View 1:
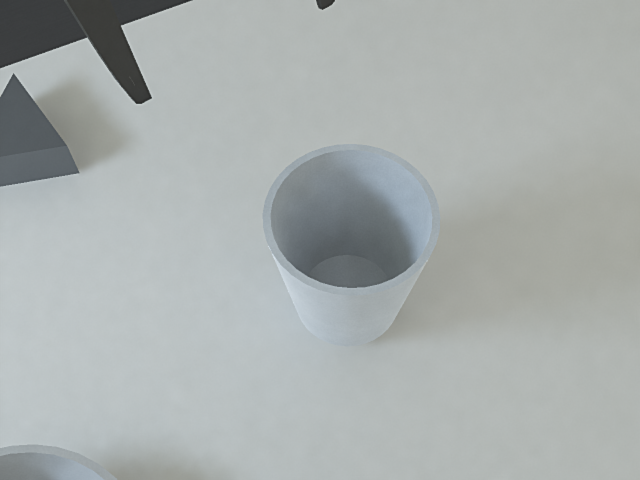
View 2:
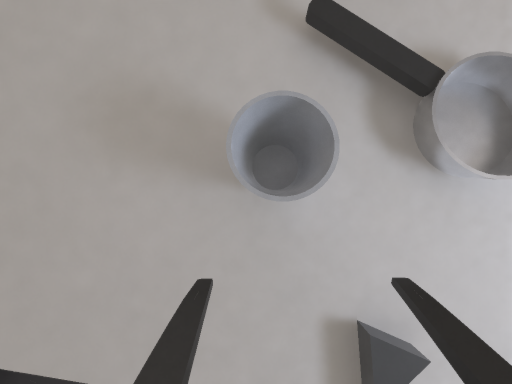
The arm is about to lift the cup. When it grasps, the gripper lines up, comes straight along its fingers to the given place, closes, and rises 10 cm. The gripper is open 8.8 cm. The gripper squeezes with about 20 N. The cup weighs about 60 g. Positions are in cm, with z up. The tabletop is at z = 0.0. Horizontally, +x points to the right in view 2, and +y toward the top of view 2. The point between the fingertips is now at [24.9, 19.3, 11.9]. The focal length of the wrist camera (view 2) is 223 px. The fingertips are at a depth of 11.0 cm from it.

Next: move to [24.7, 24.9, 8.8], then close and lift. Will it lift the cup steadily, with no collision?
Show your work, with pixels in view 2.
Open fingertips: [220, 177] and [355, 175]
Their height above the table: 8.8 cm
Way in: clear.
Between the pads: nothing. They close 0.5 cm short of it.
Answer: No

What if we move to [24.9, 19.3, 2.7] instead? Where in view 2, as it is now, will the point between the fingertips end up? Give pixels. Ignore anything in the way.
[282, 248]

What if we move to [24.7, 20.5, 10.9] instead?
[293, 253]

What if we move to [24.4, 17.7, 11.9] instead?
[290, 315]

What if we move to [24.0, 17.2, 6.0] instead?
[274, 285]

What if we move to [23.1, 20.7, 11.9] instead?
[265, 252]

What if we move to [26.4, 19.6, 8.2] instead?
[313, 259]

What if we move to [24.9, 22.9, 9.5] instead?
[293, 209]
